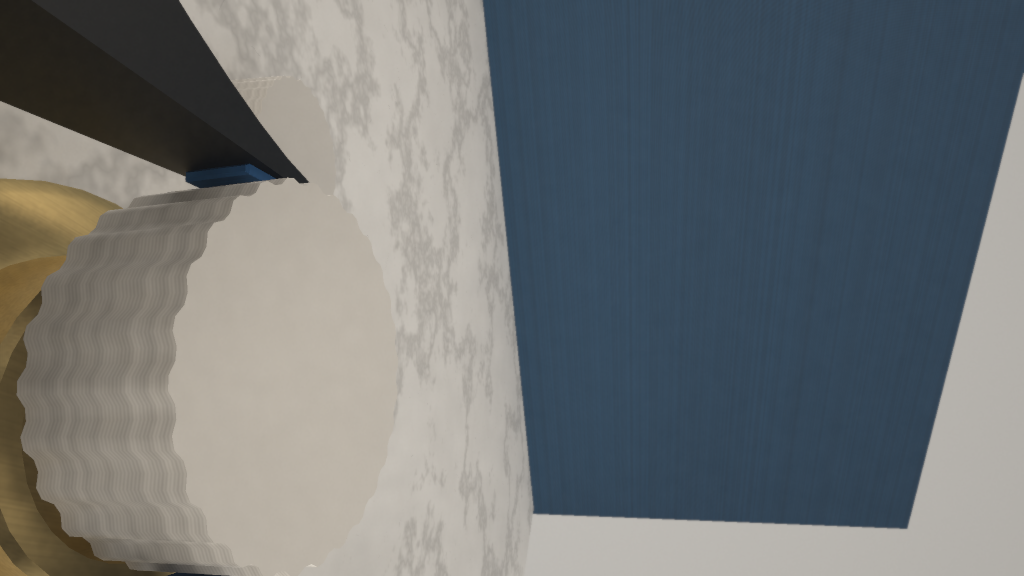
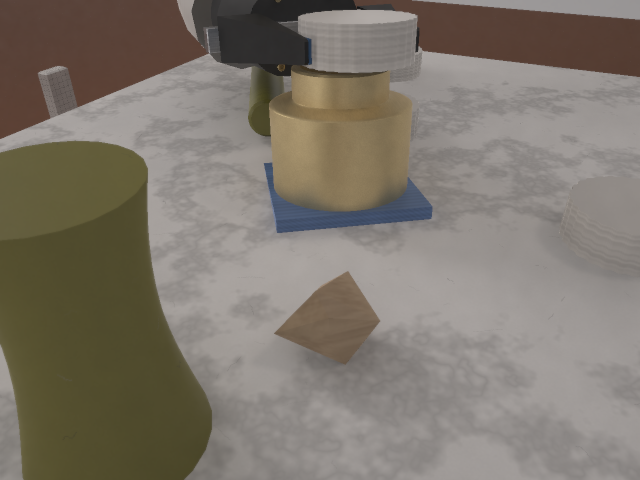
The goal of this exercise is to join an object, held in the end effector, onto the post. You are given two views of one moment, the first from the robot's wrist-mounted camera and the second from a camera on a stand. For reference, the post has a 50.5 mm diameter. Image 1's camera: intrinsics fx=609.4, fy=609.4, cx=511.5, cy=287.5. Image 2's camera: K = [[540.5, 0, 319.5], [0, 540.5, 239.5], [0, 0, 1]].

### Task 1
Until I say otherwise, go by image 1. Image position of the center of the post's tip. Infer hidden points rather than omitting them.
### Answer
[161, 414]
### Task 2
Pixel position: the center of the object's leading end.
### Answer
[201, 373]
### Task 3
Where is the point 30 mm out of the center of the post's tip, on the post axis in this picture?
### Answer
[339, 411]
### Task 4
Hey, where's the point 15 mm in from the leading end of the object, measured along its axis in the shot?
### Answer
[283, 370]
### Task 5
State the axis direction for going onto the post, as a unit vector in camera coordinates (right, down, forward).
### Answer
[-0.97, 0.06, 0.24]
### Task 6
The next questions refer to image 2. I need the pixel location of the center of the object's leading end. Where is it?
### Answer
[356, 60]
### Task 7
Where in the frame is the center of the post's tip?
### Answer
[340, 65]
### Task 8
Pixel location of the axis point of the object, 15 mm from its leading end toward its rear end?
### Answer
[357, 29]
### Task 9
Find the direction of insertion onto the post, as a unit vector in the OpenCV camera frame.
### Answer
[0.02, 0.88, 0.48]
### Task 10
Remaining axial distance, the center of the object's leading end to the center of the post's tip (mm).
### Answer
2.3 mm
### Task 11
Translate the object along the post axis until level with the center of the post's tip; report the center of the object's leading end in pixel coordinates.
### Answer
[356, 65]
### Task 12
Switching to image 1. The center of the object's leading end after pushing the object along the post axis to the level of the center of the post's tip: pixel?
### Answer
[189, 373]
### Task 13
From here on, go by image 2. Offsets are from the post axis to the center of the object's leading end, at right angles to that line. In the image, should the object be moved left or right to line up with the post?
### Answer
Left
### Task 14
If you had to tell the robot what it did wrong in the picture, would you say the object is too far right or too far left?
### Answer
I'd say it's too far right.
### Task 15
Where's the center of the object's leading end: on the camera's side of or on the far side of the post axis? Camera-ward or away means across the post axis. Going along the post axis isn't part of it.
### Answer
Camera's side
